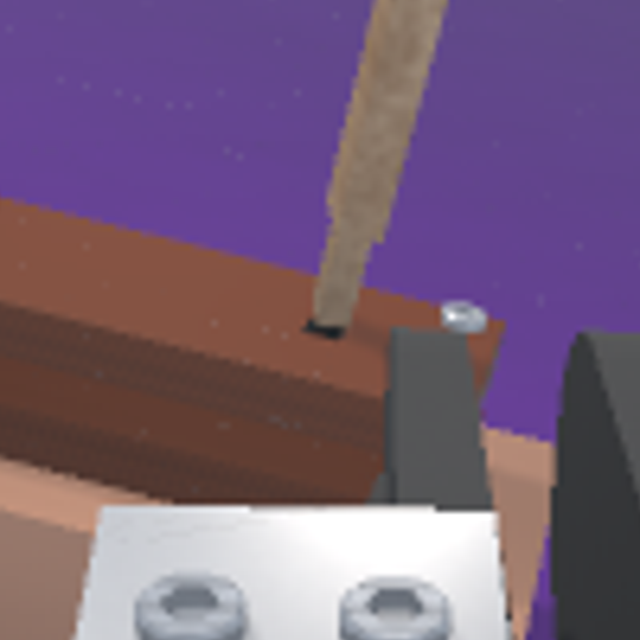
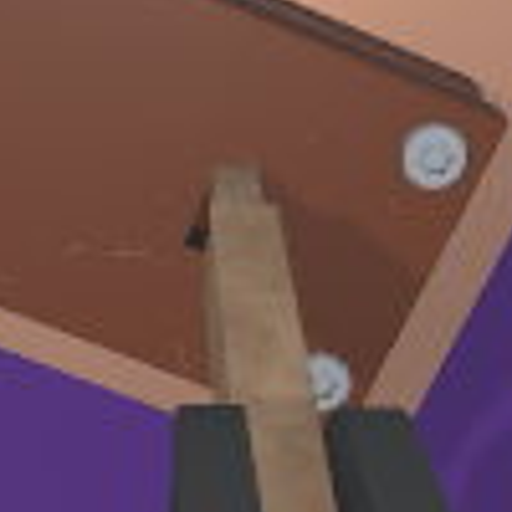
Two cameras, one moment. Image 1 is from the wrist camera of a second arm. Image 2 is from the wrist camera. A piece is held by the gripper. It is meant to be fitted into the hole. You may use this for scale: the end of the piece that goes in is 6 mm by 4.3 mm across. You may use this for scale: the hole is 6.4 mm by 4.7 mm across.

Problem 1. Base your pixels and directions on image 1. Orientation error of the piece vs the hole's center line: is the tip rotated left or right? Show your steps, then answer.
Tip at (330, 315)
30 mm back along its center line: (384, 101)
If it were straight, that would be at (373, 89)
The difference has a component of 12.7 px right
At about 8.23 px/mm, that's 12.7 / 8.23 = 1.5 mm
Its tail end leans asin(1.5 / 30) = 3° that way, so its tip points left
Answer: left

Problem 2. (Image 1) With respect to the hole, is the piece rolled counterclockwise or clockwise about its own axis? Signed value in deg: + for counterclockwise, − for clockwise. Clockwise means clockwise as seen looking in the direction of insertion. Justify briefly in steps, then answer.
Across its tip, its midline runs from (314, 313) to (345, 317)
Matched to the hole, that would run from (314, 310) to (345, 320)
So it's rolled about 21° counterclockwise
Answer: 21

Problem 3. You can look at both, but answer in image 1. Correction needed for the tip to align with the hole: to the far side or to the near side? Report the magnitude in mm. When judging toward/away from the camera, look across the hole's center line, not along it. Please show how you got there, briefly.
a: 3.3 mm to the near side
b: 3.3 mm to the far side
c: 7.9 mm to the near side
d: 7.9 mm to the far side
Image 1: tip at (330, 315), hole at (325, 328)
Image 2: tip at (232, 193), hole at (221, 223)
Let g be the gap along the axis, d the offset away from image 1's camera, and s the offset to the right in image 1
s ≈ 0.2 mm
In image 1 it looks 1.7 mm out along the axis: 0.93 g + 0.36 d = 1.7
In image 2 it looks -2.7 mm out along the axis: 0.28 g - 0.89 d + 0.36 s = -2.7
Solving: g = 0.6 mm, d = 3.3 mm
Answer: a

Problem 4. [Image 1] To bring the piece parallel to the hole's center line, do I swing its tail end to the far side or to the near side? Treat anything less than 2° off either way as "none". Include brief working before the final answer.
If it were straight, the piece would be seen about 69° from end-on
It's seen about 62° from end-on
Its tail end leans 69 - 62 = 7° to the near side, so its tip points to the far side
Answer: far side
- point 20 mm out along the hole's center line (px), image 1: (354, 179)
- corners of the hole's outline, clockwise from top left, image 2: (212, 184), (256, 202), (229, 260), (186, 243)
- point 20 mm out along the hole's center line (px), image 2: (228, 288)
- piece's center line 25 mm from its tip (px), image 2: (248, 312)
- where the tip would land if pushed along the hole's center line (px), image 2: (232, 191)
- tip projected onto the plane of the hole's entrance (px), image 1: (329, 319)

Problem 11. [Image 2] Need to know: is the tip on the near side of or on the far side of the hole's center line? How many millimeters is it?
near side, 2.9 mm

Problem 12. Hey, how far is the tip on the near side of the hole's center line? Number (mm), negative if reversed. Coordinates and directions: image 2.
2.9
